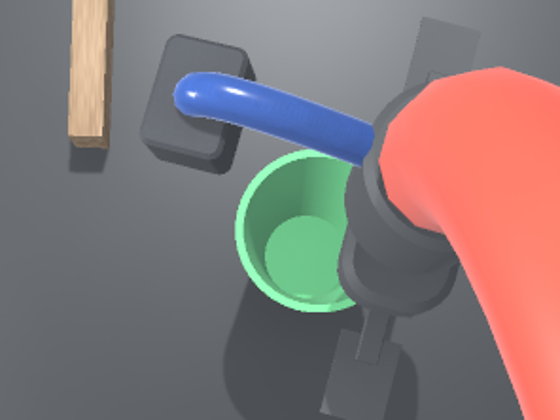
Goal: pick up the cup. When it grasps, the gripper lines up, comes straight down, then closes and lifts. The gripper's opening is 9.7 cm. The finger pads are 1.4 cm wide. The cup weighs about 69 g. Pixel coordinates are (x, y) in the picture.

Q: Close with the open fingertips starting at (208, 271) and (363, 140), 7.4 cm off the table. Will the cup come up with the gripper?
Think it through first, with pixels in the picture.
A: Way in: clear.
The fingers overlap it by 3.1 cm from their tips.
Width at the pads: 6.5 cm
Once gripped, the pads press on it about 20° from head-on.
Weight: about 69 g
Center of mass: (311, 245), 2.1 cm horizontally from the middle of where it's gripped
The pads can hold that.
Answer: Yes.
